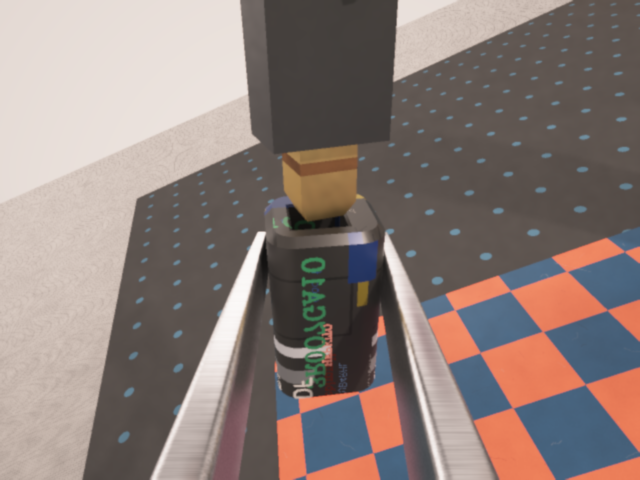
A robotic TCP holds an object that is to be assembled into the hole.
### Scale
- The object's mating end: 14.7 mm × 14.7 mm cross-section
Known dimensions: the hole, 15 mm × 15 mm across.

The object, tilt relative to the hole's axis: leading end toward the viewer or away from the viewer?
toward

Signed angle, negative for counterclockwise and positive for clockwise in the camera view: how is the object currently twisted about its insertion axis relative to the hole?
-14°

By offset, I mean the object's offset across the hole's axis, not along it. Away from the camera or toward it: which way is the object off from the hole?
toward

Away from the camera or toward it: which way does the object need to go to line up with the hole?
away

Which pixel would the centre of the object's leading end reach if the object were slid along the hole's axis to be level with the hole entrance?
[319, 217]

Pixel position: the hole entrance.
[317, 214]

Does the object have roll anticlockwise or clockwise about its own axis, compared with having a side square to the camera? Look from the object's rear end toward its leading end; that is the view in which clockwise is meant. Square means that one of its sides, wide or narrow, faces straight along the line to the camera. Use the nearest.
anticlockwise

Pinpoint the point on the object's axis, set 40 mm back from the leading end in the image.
[316, 48]

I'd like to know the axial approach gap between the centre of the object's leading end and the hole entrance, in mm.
2 mm

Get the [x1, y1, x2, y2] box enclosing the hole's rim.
[287, 201, 349, 229]

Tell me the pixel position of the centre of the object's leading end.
[319, 210]

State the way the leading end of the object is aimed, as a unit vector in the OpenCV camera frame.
[0.01, 0.89, 0.46]

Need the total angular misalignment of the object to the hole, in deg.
2 degrees
